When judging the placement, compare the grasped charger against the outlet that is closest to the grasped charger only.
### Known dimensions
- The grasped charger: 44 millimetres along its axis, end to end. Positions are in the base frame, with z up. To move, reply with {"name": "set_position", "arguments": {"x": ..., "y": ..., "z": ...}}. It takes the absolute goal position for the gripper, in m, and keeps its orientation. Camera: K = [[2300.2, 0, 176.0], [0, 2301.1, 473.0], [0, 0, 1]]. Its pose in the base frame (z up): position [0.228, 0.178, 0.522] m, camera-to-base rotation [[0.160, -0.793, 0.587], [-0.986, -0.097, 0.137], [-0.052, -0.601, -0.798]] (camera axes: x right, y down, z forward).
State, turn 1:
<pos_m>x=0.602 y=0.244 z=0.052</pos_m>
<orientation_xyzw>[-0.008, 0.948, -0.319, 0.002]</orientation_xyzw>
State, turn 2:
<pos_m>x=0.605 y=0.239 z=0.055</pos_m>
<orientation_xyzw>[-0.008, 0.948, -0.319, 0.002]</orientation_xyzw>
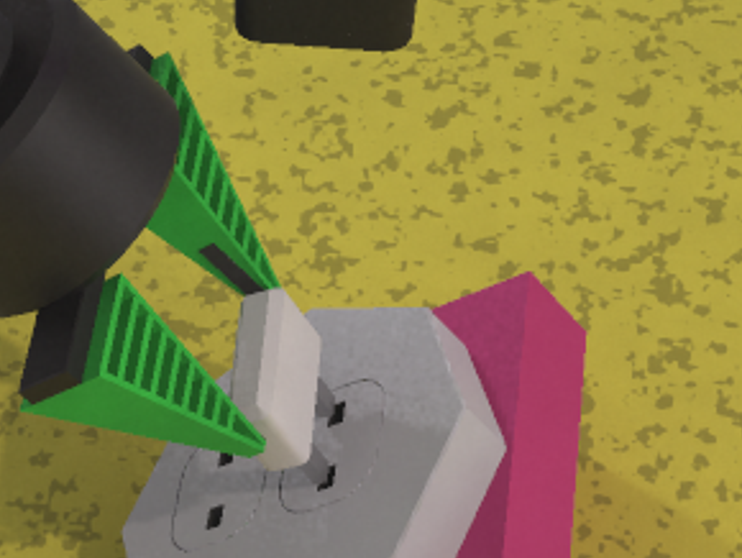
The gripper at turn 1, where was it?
x=0.602 y=0.244 z=0.052

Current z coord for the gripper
0.055
